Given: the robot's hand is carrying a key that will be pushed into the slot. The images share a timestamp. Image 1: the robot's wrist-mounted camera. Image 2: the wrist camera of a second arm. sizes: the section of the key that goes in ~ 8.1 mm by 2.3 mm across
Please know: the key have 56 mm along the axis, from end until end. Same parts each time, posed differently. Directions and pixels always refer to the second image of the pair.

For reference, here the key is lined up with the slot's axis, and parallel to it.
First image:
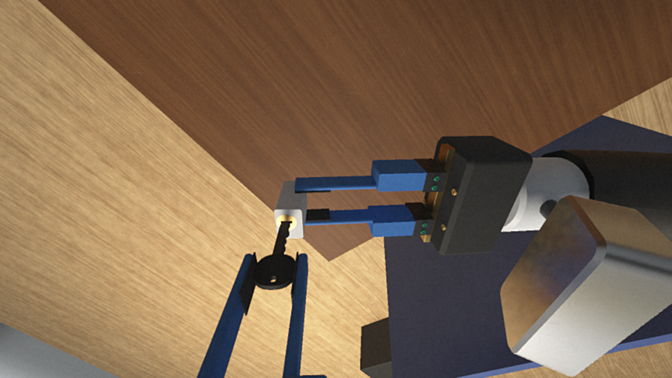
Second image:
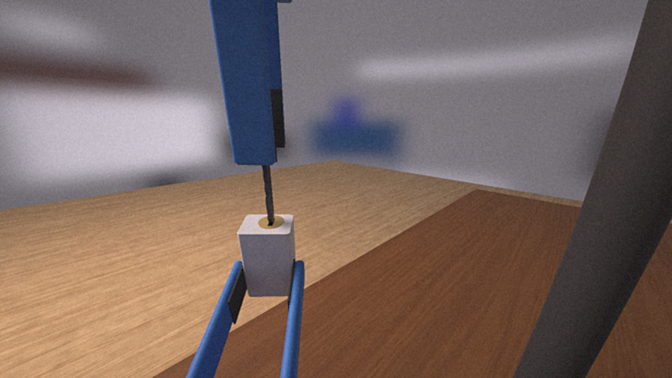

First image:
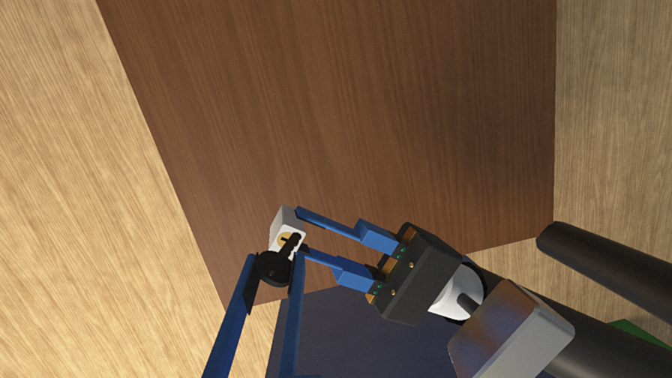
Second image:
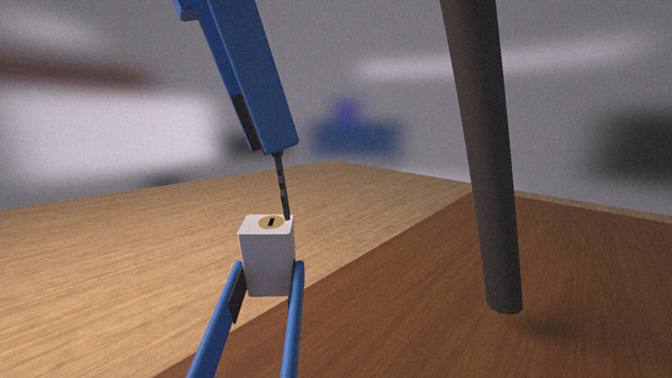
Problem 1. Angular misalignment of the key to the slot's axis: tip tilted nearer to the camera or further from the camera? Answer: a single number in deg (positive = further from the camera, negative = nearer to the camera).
-21
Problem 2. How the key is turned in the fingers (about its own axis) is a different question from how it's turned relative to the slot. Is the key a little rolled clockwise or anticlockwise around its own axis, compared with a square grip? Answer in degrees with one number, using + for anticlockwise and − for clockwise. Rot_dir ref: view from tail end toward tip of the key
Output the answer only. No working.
-29
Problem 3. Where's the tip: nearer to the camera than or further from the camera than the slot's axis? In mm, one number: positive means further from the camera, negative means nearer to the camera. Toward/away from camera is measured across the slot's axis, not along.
-6.8
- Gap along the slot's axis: 4.2 mm

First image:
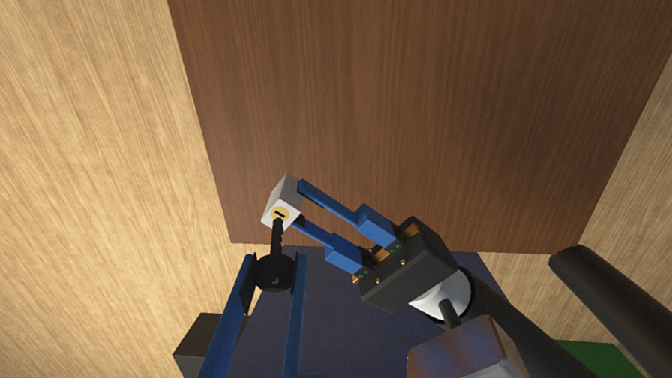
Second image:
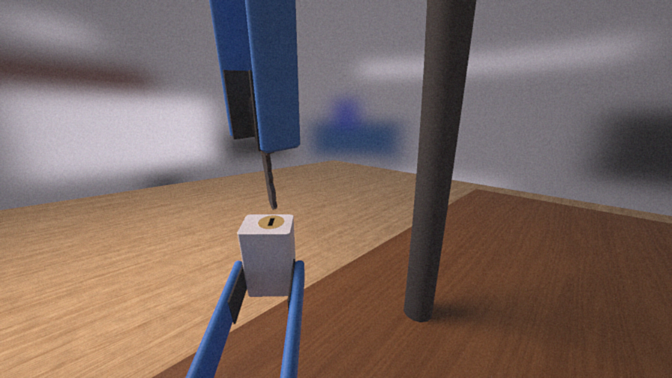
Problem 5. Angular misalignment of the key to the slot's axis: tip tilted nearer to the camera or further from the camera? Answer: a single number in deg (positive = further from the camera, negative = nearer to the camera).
8
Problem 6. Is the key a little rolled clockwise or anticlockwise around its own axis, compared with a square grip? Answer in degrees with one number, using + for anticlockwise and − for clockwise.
-11
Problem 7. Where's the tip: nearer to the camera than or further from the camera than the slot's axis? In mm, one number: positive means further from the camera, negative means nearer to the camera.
0.1
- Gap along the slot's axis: 8.2 mm
